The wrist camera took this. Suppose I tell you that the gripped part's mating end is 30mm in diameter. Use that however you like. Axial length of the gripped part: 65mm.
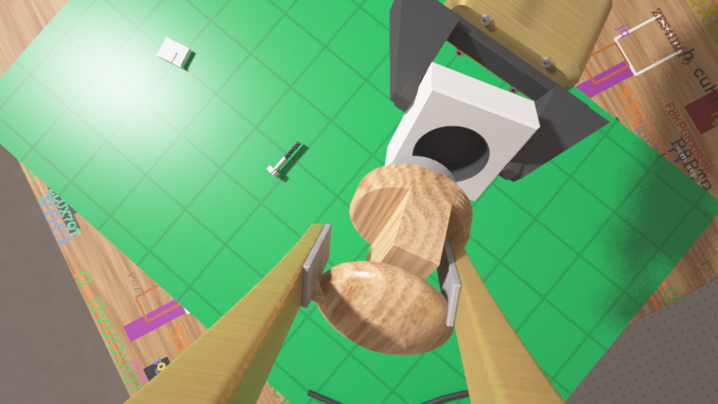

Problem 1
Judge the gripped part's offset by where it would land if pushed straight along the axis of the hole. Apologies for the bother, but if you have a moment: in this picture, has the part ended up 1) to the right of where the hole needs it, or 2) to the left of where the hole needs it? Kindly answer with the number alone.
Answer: 2
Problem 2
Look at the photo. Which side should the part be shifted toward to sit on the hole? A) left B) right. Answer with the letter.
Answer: B
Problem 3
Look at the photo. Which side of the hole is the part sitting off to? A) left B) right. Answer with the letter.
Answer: A
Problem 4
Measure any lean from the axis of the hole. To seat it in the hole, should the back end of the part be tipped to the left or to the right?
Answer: right
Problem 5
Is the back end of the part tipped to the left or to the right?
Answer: left
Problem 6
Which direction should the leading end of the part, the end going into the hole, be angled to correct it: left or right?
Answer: left
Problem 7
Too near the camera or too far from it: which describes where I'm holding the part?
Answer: Too near the camera.
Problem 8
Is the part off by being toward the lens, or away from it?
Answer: Toward the lens, 8.5 mm.
